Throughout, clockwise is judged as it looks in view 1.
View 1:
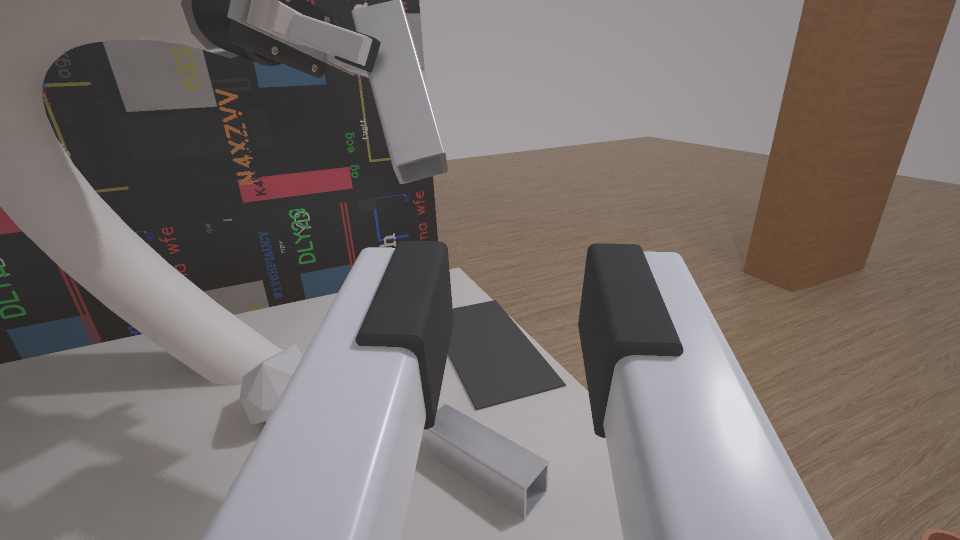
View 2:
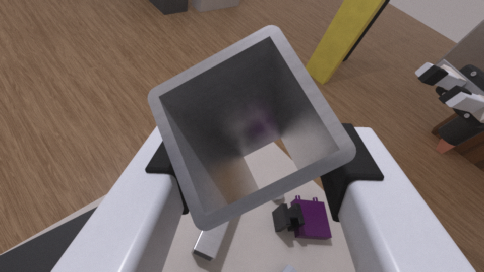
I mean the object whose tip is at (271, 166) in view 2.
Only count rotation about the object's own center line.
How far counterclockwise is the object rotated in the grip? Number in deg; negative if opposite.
-27.6
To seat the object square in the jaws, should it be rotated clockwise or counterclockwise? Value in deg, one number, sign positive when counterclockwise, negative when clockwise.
27.6
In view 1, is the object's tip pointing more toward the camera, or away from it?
toward
